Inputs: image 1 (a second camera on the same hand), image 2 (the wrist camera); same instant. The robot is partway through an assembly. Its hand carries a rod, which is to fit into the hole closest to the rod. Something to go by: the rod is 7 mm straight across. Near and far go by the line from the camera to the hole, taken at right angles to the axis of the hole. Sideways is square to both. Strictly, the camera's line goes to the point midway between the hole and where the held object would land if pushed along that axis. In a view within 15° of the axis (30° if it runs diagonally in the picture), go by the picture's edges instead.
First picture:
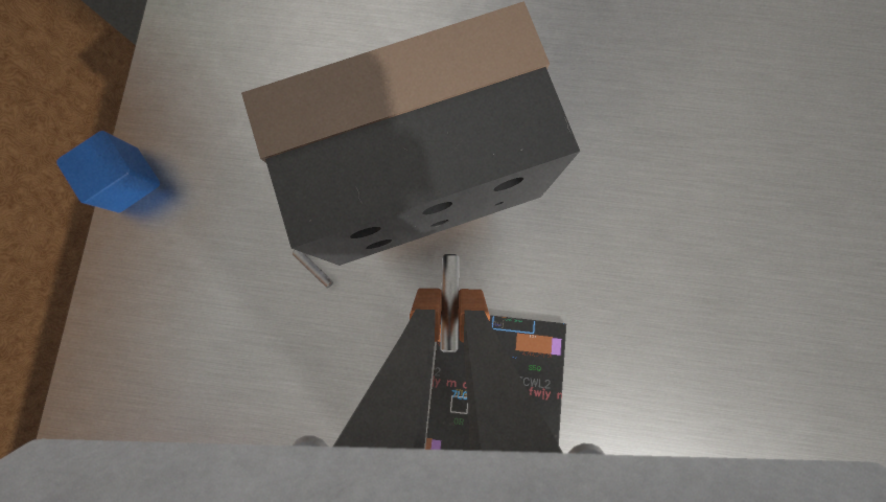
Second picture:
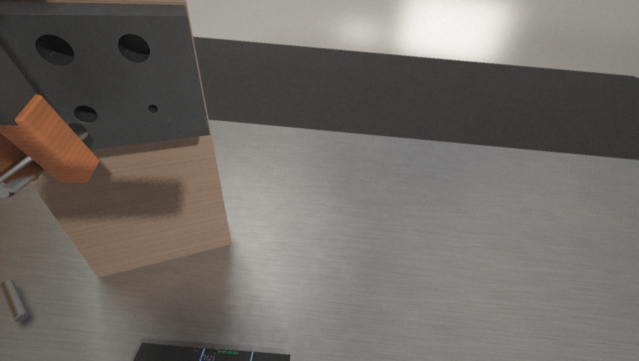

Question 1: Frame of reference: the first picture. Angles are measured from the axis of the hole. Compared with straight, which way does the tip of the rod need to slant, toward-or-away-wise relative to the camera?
Toward the camera
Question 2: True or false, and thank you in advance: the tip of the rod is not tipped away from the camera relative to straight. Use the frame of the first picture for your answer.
False
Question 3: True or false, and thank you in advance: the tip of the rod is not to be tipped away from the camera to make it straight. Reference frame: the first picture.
True
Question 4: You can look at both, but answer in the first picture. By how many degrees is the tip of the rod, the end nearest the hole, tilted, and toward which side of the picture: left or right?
20° to the right
